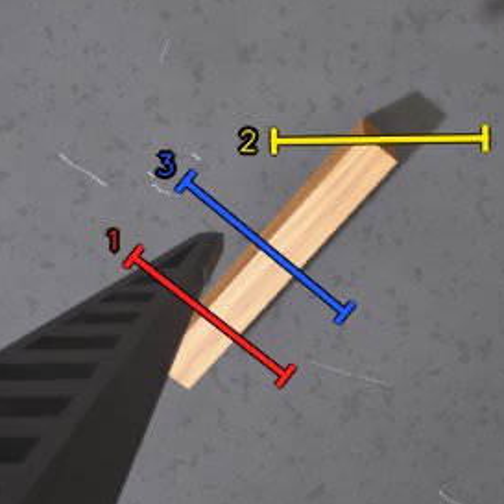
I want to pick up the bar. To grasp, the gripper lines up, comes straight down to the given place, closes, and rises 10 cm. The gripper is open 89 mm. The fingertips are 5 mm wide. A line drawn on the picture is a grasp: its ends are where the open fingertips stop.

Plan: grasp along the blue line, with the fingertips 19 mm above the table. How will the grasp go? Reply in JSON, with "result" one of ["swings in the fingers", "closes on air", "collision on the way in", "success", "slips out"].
{"result": "success"}
